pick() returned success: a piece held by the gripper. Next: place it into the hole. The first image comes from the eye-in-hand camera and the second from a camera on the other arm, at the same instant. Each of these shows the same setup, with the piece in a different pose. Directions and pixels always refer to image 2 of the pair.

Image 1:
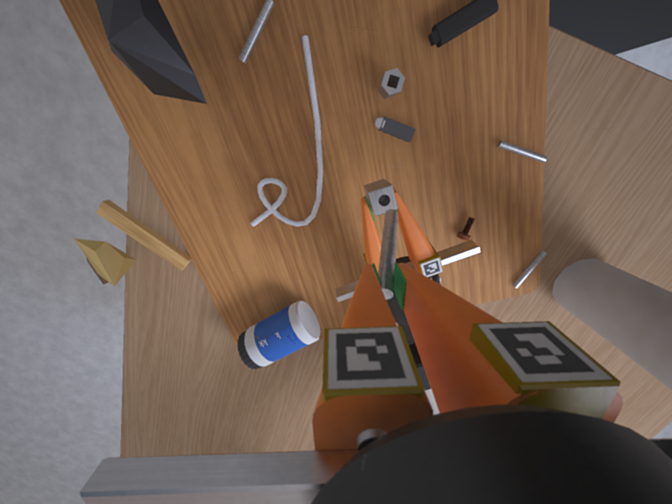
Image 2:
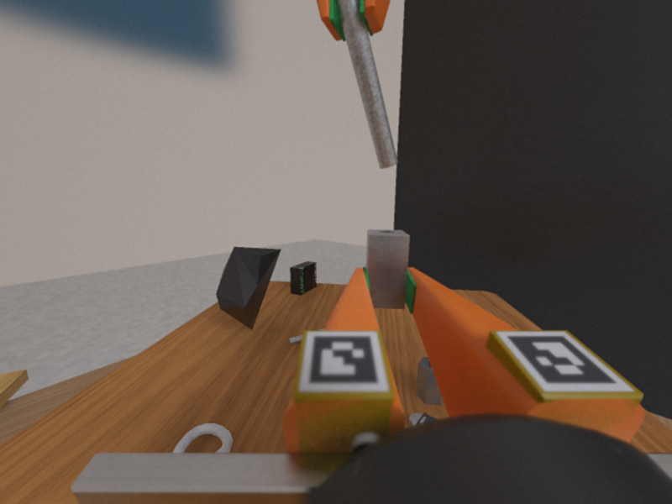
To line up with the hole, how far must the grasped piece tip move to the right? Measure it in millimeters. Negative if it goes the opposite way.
1
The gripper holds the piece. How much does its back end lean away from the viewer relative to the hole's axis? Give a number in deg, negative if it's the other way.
-21
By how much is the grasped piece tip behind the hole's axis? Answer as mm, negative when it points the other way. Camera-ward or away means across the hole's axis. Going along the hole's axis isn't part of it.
-2
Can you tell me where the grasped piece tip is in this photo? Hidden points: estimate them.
(388, 165)
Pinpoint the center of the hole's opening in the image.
(388, 231)
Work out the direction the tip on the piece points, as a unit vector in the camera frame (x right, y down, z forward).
[0.33, 0.83, 0.45]

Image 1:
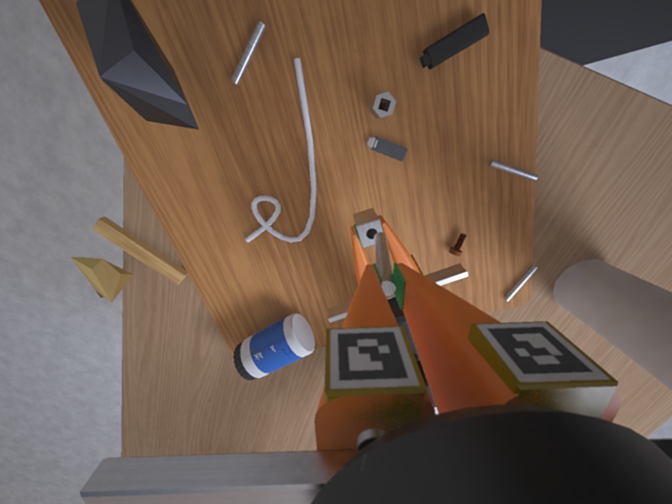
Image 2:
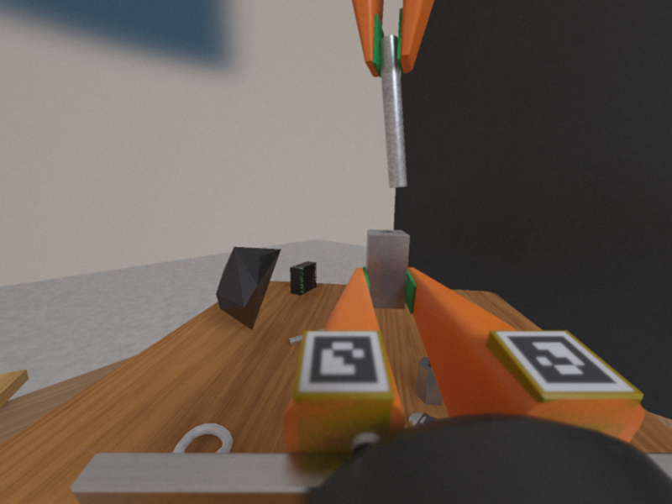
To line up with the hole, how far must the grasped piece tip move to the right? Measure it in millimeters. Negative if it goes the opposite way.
-3
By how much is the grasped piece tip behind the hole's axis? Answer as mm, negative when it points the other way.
4
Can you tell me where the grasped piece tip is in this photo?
(398, 187)
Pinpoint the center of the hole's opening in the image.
(388, 231)
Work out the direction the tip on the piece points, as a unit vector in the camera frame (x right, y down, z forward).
[0.11, 0.98, 0.18]

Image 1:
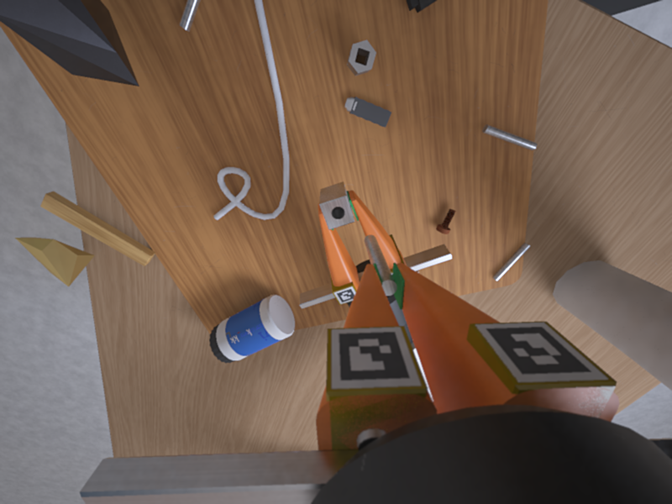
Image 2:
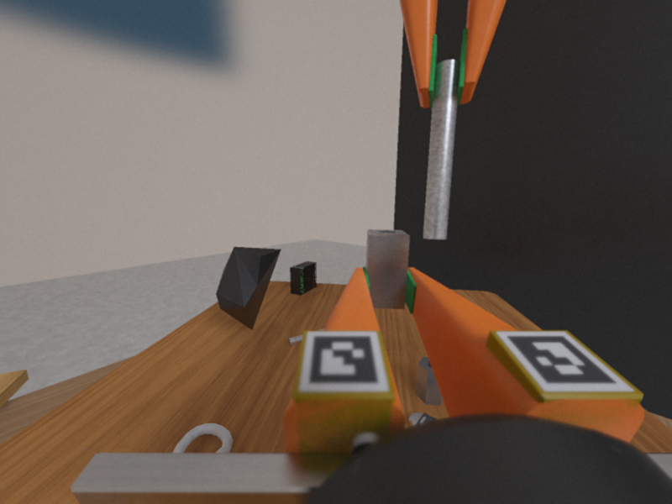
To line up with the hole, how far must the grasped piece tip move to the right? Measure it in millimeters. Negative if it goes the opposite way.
-18
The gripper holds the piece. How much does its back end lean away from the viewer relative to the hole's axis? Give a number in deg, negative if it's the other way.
6
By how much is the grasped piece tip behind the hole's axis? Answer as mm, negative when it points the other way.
-20
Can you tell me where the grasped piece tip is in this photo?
(434, 238)
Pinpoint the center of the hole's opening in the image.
(388, 231)
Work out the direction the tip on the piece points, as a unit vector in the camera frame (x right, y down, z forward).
[-0.04, 0.99, 0.09]

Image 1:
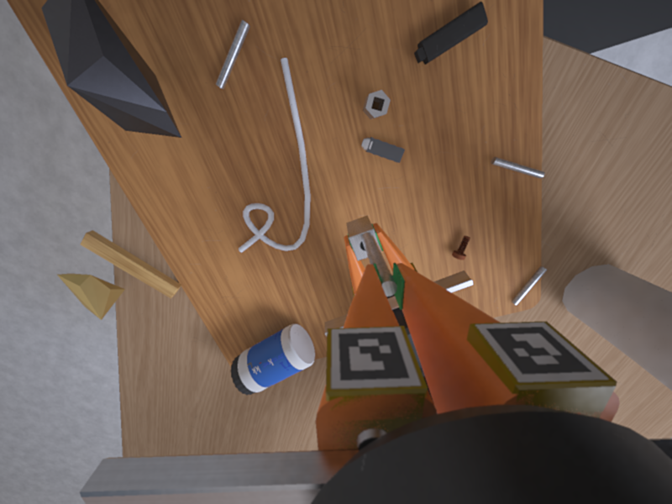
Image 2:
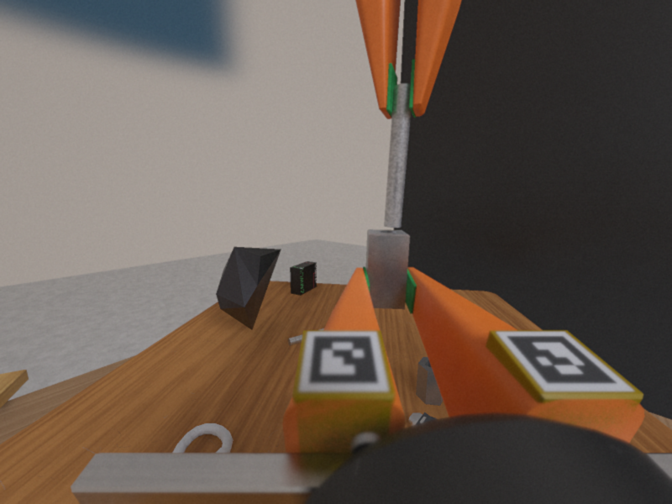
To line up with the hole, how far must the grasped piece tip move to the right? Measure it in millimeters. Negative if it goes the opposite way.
-2
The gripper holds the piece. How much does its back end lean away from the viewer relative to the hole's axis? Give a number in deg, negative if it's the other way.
-2
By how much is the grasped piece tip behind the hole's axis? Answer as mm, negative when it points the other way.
5
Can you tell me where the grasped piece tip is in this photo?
(392, 226)
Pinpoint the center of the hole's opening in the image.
(388, 231)
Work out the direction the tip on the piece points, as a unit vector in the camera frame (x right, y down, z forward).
[-0.03, 0.97, 0.24]
